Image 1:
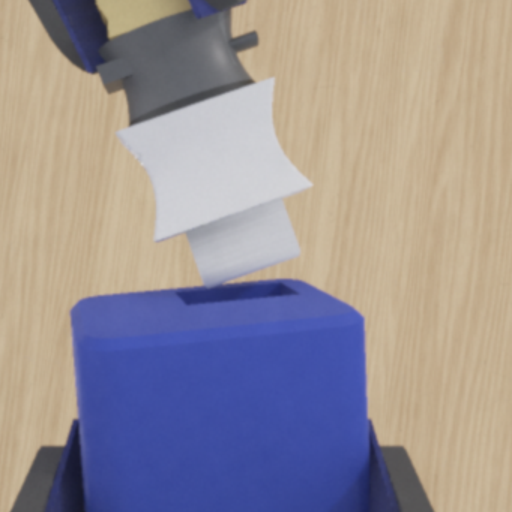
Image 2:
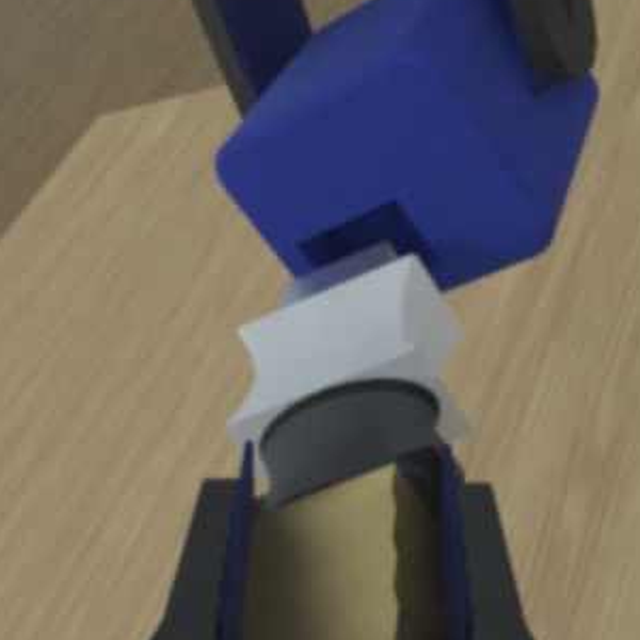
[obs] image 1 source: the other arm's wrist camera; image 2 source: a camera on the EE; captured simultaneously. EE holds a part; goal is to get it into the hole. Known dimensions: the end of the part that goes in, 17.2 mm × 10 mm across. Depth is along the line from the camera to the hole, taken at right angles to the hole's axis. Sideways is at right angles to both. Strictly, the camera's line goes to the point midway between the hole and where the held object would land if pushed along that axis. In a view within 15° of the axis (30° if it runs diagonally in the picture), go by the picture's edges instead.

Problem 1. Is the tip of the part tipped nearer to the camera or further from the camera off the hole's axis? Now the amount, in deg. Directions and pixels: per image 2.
7° further

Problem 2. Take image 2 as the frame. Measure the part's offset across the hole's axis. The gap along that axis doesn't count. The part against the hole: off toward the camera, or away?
away

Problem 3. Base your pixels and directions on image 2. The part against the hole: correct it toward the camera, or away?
toward the camera

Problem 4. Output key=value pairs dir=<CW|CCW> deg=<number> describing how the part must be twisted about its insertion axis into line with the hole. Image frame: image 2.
dir=CCW deg=9

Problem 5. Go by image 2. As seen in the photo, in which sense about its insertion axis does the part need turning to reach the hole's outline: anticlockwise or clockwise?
anticlockwise

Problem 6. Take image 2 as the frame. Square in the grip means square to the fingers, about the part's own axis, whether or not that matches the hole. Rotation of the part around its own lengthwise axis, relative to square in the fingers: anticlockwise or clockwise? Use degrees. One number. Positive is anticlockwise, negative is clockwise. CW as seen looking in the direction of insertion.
+29

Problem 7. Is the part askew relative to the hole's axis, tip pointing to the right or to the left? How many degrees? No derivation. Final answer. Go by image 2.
17° left

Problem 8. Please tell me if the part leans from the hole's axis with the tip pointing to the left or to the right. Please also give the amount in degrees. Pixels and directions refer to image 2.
17° left
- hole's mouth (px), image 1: (236, 293)
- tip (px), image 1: (251, 271)
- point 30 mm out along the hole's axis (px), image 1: (227, 116)
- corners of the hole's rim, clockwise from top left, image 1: (174, 292), (280, 282), (301, 294), (186, 305)
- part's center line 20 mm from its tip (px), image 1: (213, 163)
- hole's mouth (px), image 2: (367, 253)
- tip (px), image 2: (351, 284)
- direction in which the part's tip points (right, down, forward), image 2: [0.00, -0.54, 0.84]
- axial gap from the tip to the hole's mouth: 3.1 mm
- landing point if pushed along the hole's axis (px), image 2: (358, 272)
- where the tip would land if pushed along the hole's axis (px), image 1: (252, 289)

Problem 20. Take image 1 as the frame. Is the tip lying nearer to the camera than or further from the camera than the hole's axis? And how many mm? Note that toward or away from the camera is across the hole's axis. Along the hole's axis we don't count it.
3.0 mm further

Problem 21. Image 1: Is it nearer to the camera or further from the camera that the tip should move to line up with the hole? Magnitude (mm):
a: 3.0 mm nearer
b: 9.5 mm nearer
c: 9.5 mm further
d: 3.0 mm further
a
